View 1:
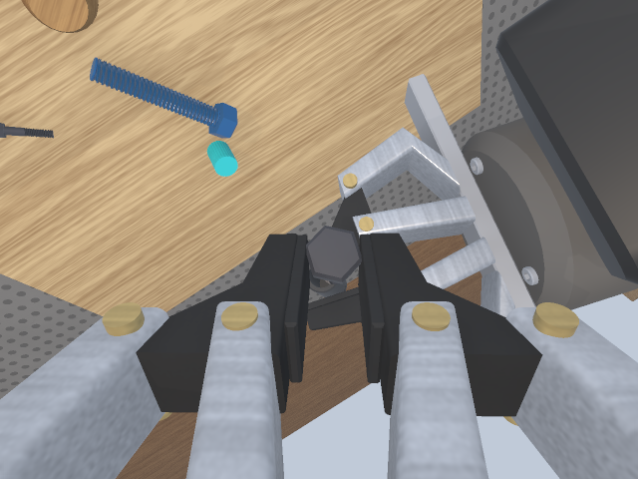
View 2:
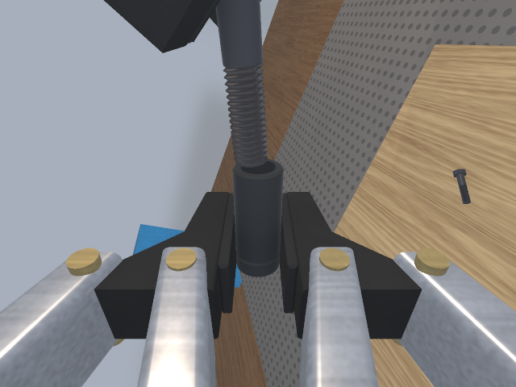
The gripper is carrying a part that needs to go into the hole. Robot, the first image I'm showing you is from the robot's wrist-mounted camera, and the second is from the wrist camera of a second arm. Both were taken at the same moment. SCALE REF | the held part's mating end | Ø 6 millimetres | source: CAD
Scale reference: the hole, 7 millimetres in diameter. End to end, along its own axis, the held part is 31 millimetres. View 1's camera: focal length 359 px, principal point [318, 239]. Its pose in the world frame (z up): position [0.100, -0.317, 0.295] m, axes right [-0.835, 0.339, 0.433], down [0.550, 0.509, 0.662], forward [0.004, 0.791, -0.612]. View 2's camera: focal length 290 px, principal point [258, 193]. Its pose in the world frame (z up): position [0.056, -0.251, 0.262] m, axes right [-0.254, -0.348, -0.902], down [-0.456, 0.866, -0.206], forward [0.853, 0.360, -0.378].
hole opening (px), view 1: [321, 274]
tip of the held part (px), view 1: [333, 273]
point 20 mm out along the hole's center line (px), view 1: [307, 261]
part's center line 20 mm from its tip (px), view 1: [333, 261]
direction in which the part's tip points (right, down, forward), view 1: [0.04, 0.21, 0.98]
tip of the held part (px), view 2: [251, 159]
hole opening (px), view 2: [258, 166]
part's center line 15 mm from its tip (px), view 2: [243, 67]
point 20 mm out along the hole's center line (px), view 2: [258, 48]
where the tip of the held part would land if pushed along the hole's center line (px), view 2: [251, 174]
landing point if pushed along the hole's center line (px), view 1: [334, 274]

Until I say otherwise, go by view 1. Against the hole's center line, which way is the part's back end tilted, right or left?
right

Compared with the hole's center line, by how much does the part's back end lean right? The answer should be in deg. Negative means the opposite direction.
+7

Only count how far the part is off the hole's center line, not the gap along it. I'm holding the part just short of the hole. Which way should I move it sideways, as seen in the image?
Left.

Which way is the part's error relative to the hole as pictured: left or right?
Right

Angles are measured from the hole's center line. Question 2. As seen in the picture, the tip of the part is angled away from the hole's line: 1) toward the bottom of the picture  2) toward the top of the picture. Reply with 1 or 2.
2

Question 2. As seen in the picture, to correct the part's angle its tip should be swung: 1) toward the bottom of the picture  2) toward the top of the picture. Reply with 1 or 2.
1

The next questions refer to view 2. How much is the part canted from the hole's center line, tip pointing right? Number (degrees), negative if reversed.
+4
